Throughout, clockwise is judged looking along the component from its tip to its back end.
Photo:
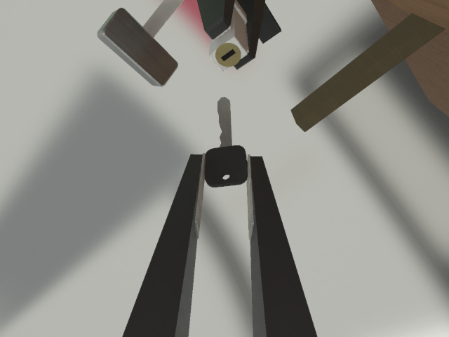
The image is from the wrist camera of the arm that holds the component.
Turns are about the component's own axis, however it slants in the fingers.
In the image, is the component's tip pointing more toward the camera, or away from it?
away
